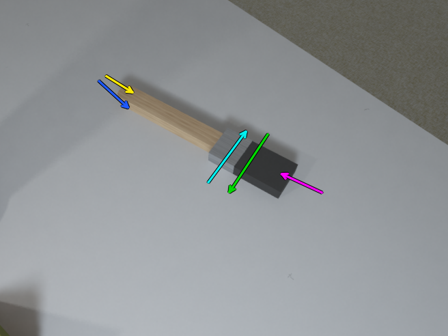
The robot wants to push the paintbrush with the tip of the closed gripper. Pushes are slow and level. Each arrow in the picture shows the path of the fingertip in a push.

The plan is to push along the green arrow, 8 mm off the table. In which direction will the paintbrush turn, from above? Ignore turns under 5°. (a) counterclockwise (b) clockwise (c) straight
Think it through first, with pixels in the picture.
The push goes from [267, 134] to [229, 191].
In the picture, it goes mostly down.
The center of mass is at [210, 140].
The push's line passes right of the center of mass.
Pushing down, right of the center of mass, turns it clockwise.
Answer: b
